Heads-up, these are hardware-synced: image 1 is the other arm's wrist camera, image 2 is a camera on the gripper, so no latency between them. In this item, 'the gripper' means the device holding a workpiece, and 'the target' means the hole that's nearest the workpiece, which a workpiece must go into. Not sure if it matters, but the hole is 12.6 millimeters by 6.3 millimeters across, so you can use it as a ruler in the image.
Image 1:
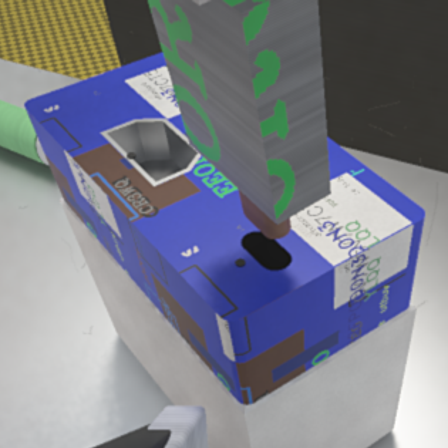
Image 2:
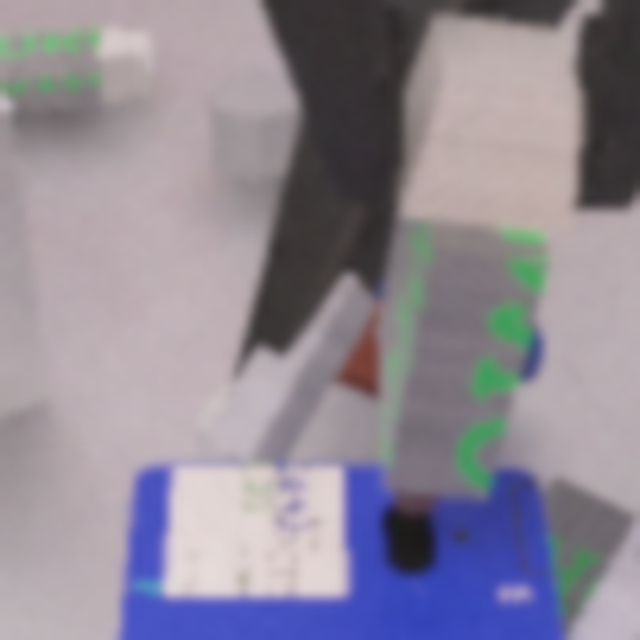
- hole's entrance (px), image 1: (266, 250)
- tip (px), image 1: (267, 220)
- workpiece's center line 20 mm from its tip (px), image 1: (247, 116)
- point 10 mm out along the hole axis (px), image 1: (261, 206)
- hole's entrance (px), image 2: (409, 536)
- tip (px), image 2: (413, 478)
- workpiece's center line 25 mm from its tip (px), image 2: (451, 305)
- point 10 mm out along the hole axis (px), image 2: (415, 474)
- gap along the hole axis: 7.9 mm
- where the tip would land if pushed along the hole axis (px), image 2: (408, 527)
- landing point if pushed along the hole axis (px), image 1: (270, 254)
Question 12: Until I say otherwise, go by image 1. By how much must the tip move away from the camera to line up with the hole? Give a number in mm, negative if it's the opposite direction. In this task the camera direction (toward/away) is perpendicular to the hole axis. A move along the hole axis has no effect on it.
+1.3
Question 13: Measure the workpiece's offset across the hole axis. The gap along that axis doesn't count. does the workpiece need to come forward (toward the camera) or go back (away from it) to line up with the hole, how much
back, 1.3 mm
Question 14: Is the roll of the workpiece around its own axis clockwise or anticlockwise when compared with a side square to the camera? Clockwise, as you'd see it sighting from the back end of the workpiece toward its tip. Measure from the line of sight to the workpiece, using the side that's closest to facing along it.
anticlockwise
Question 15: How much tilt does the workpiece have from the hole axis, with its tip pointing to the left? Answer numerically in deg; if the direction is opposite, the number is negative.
-4
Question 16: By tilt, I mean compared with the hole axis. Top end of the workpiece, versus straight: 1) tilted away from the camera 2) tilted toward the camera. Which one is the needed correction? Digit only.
1
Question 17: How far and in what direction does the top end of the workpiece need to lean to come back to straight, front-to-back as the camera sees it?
2° away from the camera
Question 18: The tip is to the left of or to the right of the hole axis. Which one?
right
